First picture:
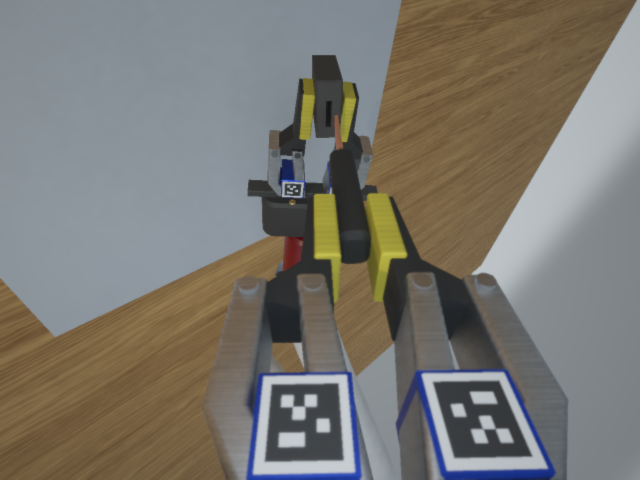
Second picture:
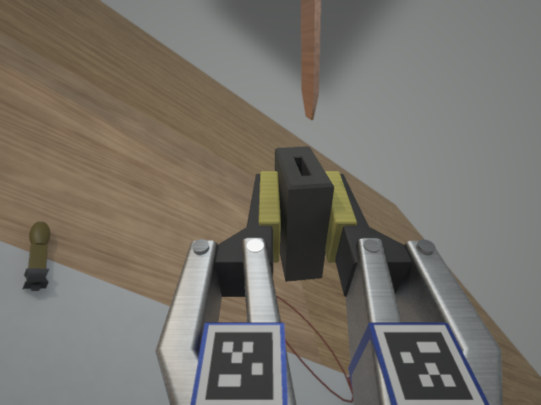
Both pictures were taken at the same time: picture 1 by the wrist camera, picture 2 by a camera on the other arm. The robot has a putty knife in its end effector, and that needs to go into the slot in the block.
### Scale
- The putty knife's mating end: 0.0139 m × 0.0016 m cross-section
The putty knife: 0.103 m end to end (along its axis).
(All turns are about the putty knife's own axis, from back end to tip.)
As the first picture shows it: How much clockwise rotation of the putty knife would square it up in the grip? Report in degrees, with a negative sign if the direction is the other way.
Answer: 3
